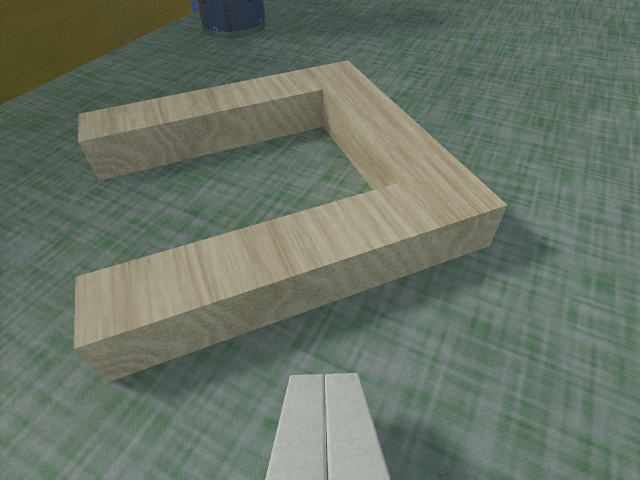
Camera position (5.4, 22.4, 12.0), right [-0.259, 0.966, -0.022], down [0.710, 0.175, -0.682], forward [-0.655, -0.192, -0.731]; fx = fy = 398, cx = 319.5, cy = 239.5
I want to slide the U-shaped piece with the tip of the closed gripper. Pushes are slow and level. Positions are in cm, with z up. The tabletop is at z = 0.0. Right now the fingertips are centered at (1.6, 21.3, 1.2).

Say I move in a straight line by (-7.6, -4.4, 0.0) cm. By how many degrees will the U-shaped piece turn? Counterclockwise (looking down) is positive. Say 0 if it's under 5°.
-12

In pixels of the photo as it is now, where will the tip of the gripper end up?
(266, 199)

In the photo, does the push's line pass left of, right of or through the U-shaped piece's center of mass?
Left of it
